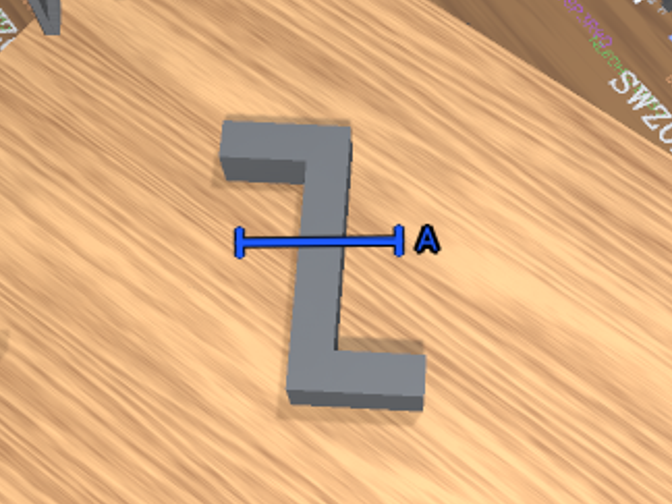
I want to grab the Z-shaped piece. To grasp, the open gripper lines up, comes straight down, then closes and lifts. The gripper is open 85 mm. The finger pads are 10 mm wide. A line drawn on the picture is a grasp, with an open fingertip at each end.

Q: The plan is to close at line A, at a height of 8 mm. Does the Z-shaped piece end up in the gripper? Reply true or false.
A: true
